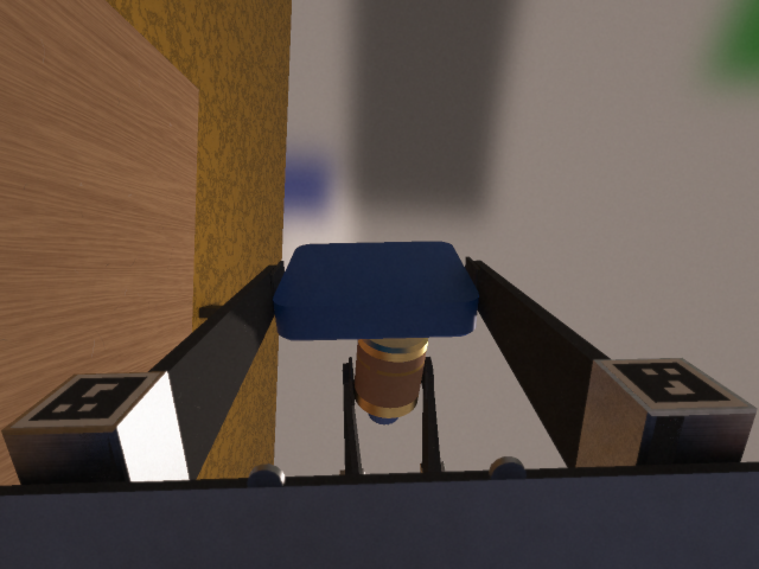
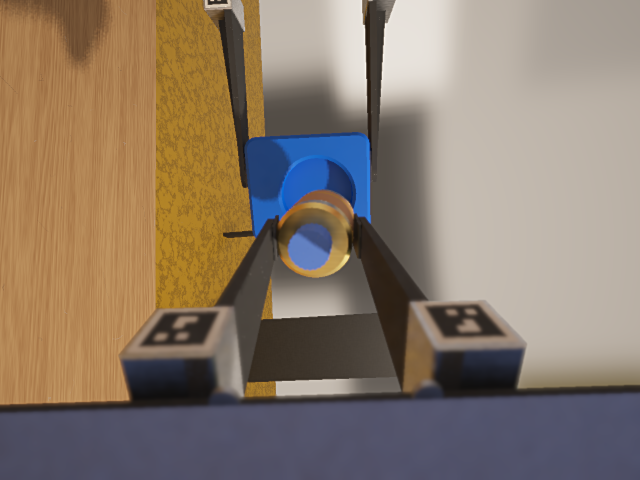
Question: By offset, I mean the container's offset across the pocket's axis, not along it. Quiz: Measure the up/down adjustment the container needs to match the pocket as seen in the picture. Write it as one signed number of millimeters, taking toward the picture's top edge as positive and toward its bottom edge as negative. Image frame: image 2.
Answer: +11.1 mm
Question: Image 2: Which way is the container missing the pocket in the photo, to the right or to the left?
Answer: It's missing it to the right.
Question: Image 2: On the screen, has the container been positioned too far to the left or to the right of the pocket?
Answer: It has been positioned too far to the right.
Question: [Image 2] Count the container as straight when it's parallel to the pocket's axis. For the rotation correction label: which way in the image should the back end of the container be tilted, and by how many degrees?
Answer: Right, 6°
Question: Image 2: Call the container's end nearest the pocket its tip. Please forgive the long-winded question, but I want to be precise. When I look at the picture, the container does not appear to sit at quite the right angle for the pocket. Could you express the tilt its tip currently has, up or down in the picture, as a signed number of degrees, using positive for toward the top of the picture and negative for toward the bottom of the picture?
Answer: +2°
